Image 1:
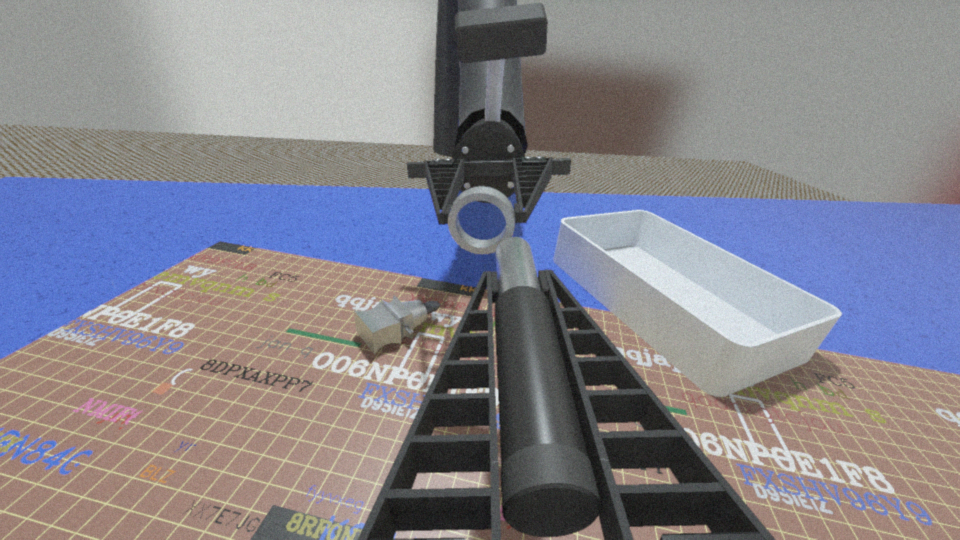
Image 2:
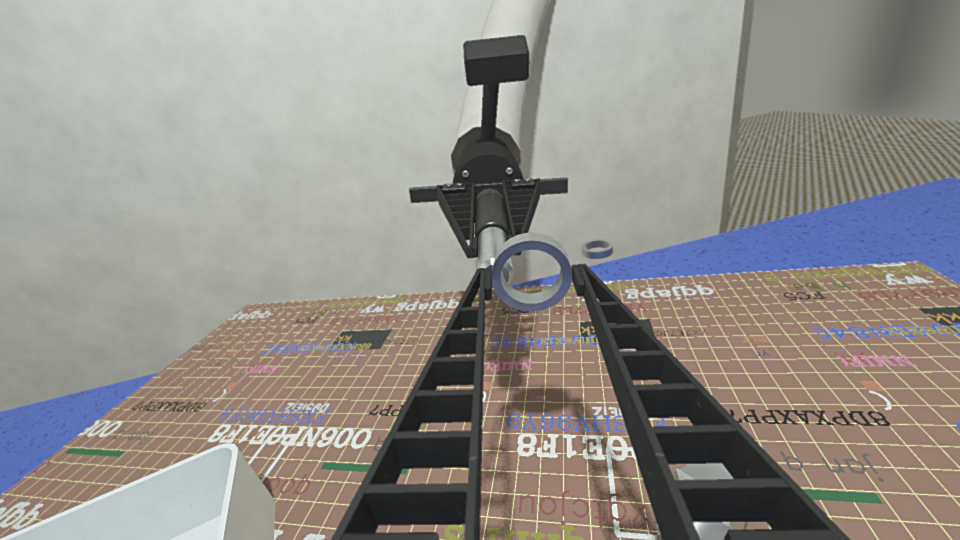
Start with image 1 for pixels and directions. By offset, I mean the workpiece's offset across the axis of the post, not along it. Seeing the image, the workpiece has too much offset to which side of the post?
The left
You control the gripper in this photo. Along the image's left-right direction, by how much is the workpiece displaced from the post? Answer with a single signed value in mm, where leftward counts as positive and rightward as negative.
+14 mm
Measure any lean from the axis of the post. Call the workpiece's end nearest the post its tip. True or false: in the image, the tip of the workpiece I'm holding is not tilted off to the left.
False
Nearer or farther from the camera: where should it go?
farther
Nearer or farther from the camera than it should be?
nearer
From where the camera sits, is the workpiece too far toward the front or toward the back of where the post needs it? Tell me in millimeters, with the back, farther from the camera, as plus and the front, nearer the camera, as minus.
-9 mm
